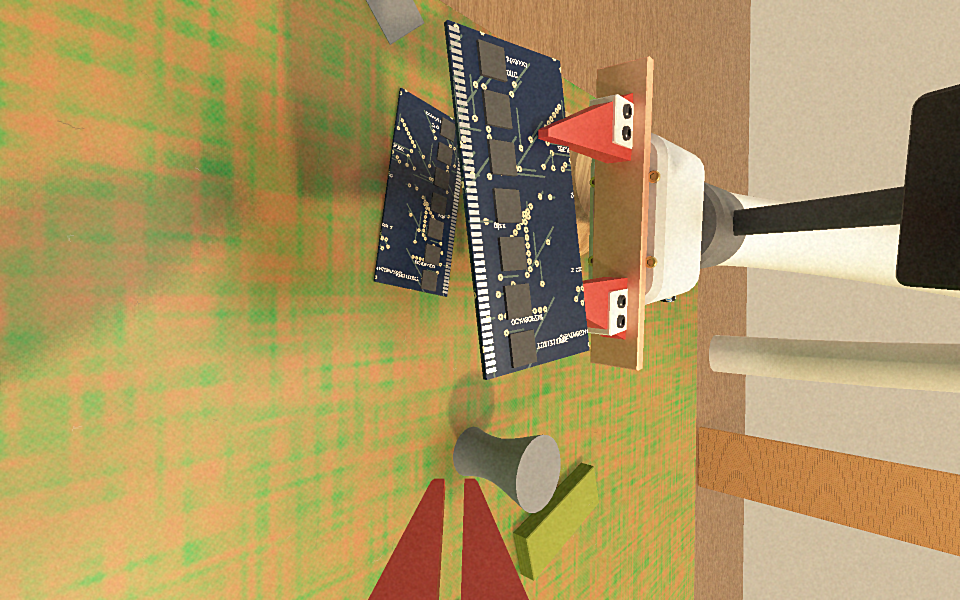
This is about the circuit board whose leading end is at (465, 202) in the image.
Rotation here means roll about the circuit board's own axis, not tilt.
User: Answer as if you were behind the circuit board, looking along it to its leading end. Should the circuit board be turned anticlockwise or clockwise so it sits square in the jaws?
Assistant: anticlockwise
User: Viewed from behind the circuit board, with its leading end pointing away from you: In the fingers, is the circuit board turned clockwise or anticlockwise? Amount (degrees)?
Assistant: 8° clockwise
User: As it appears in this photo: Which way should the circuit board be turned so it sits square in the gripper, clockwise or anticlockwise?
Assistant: clockwise
